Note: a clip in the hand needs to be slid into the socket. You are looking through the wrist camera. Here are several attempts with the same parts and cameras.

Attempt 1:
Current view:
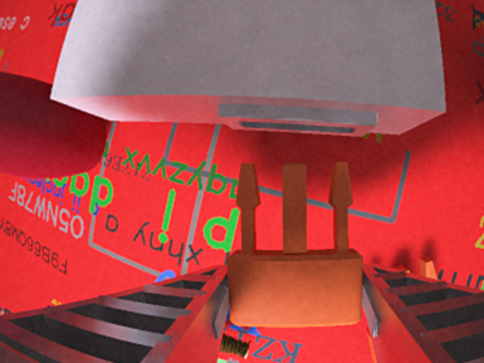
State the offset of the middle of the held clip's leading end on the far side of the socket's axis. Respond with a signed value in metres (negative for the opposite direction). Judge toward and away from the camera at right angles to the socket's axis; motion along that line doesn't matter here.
-0.0001
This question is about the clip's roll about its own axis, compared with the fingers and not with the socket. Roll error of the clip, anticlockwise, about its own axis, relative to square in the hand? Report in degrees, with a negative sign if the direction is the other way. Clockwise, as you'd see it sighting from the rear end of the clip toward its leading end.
0
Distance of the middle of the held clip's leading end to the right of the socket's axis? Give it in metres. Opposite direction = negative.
-0.0002
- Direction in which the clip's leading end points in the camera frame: [-0.01, -0.99, 0.14]

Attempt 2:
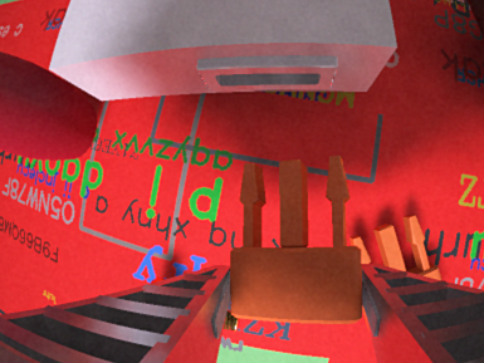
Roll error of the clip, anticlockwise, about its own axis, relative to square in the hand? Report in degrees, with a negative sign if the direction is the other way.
+14
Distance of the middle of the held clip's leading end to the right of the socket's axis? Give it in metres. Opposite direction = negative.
+0.0064
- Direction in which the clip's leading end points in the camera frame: [-0.02, -0.96, 0.29]

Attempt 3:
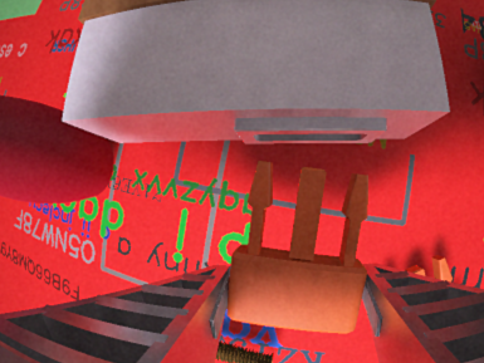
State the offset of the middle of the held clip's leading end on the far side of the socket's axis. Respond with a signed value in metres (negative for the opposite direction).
-0.0057
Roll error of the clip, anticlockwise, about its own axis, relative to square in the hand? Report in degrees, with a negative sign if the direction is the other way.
0
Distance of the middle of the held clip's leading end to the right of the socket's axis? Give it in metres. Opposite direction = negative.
+0.0006
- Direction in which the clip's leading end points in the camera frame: [0.14, -0.99, 0.03]
